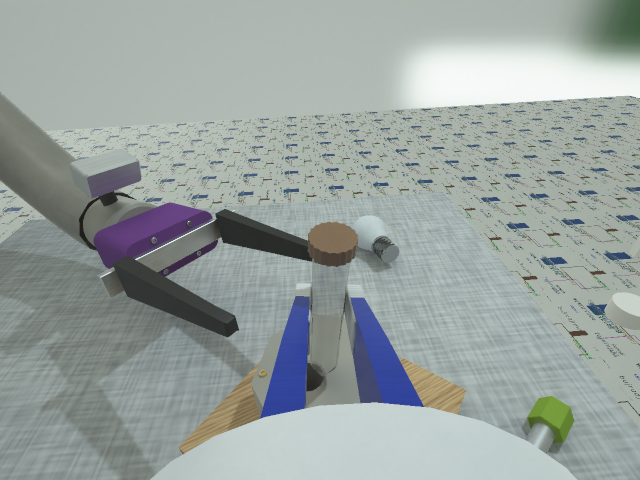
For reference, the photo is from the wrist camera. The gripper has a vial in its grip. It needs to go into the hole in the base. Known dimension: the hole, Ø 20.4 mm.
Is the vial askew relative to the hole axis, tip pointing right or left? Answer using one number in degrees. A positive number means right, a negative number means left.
-4
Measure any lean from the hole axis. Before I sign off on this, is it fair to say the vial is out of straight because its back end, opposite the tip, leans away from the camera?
No
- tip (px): (322, 373)
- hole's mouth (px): (307, 375)
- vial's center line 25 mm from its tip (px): (324, 351)
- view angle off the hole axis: 34°
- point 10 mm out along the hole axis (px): (306, 366)
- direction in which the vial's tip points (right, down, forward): [-0.03, 0.77, 0.64]
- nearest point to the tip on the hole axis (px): (307, 374)
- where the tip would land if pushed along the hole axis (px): (323, 374)
